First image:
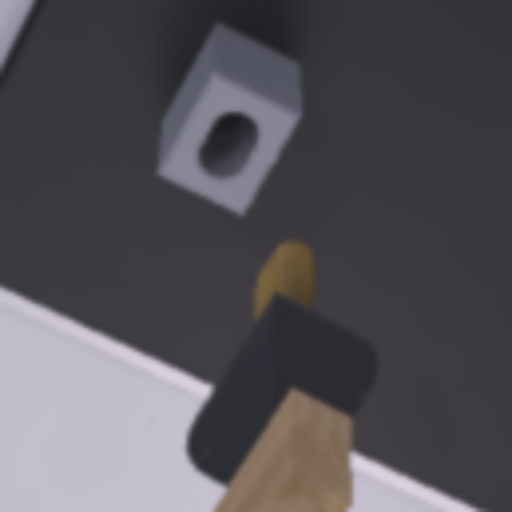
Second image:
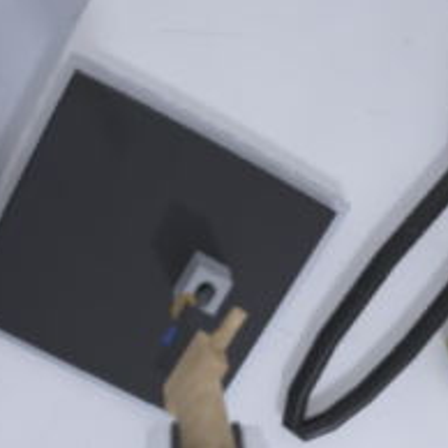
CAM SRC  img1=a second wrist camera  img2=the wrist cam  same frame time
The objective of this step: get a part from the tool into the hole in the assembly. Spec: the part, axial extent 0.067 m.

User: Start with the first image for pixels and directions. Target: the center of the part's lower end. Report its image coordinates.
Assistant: (285, 271)
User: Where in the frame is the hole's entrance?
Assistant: (228, 145)
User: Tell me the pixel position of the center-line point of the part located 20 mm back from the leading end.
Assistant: (281, 389)
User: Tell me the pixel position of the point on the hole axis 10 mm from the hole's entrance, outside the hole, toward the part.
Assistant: (227, 190)
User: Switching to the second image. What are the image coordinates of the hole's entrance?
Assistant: (203, 295)
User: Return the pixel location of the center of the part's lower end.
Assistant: (183, 304)
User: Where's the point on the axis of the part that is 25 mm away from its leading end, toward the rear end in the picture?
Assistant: (190, 351)
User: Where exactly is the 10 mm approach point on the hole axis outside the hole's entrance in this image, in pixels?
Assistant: (205, 309)
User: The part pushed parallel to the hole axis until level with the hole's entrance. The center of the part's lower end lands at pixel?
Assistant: (181, 280)
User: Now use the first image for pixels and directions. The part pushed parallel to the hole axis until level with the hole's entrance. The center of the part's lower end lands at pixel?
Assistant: (283, 183)
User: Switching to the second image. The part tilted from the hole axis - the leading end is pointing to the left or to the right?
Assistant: left
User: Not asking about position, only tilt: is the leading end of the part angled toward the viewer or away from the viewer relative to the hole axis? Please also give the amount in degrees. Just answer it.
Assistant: toward, 1°
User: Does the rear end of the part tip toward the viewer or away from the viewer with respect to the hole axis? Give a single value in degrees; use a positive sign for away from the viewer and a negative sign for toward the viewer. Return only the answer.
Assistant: 1
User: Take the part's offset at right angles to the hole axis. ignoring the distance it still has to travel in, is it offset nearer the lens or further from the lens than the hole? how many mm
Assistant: nearer the lens, 4.4 mm
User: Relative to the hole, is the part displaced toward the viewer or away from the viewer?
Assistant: Toward the viewer
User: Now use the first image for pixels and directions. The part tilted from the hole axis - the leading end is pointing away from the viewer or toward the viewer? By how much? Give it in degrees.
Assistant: away, 1°
